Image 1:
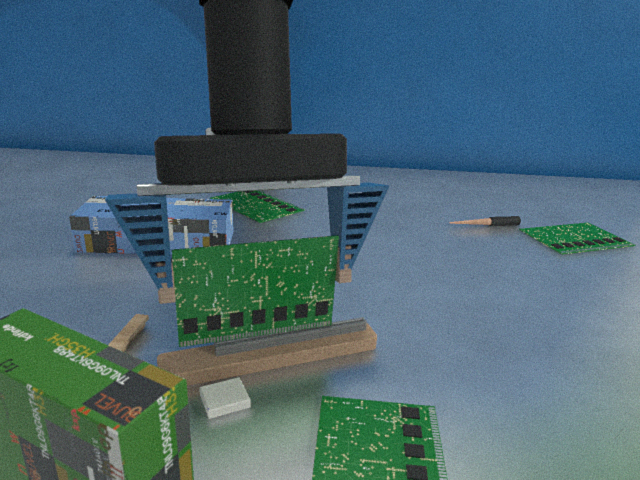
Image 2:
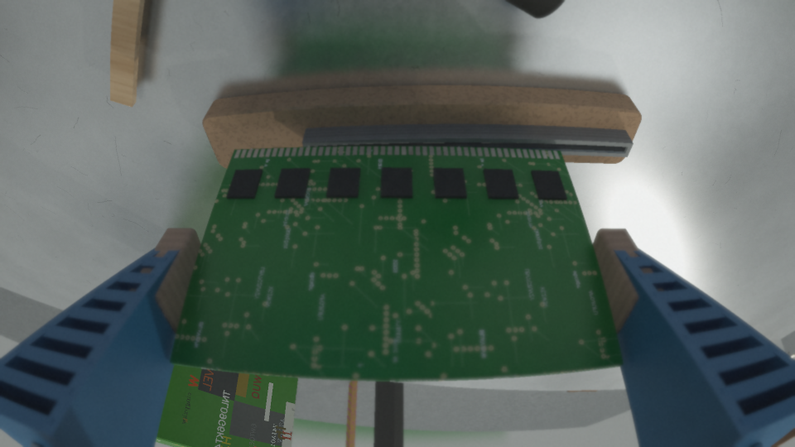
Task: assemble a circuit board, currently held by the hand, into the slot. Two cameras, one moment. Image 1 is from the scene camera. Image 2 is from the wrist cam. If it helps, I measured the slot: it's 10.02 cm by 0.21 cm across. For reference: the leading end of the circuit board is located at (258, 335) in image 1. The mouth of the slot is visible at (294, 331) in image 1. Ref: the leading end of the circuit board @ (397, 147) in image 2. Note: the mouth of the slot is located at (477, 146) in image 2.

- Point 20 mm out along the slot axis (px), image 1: (294, 305)
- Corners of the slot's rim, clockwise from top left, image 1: (221, 342), (359, 319), (360, 321), (221, 344)
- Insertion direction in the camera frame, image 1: [-0.05, 0.91, 0.40]
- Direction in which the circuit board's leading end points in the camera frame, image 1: [-0.06, 0.90, 0.43]
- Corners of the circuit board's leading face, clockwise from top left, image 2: (242, 148), (552, 149), (551, 153), (243, 152)
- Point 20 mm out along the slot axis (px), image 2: (487, 195)
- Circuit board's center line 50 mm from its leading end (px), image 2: (396, 305)
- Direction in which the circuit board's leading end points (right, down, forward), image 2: [0.00, -0.80, 0.60]
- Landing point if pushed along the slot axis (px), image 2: (397, 144)
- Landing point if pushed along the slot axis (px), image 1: (258, 336)
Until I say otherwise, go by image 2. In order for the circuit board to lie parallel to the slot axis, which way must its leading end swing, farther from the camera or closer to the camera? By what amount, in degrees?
Farther, 2°
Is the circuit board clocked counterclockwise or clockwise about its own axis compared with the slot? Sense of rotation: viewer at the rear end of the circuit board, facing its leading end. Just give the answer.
Clockwise
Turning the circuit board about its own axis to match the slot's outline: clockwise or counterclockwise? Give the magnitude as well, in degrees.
Counterclockwise, 2°
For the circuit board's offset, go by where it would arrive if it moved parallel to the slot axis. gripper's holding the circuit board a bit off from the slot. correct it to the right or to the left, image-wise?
to the right
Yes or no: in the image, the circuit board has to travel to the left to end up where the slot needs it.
No
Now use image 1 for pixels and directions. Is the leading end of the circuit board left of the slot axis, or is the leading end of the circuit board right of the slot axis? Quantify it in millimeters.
Left, 23 mm
